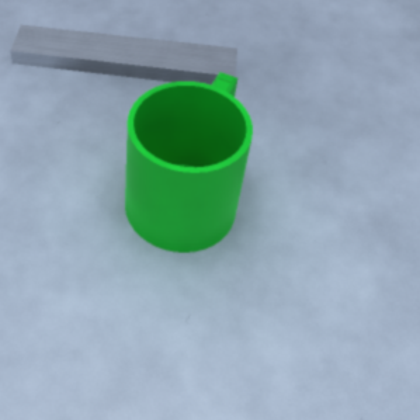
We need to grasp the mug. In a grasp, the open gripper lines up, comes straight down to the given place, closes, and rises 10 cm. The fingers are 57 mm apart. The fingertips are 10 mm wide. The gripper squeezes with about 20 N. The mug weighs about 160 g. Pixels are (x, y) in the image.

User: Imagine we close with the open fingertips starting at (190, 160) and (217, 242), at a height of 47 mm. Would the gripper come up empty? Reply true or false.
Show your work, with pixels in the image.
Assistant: Way in: clear.
The fingers overlap it by 28 mm from their tips.
Width at the pads: 4 mm
Once gripped, the pads press on it about 5° from head-on.
Weight: about 160 g
Center of mass: (188, 166), 38 mm horizontally from the middle of where it's gripped
The pads can hold that.
Answer: false
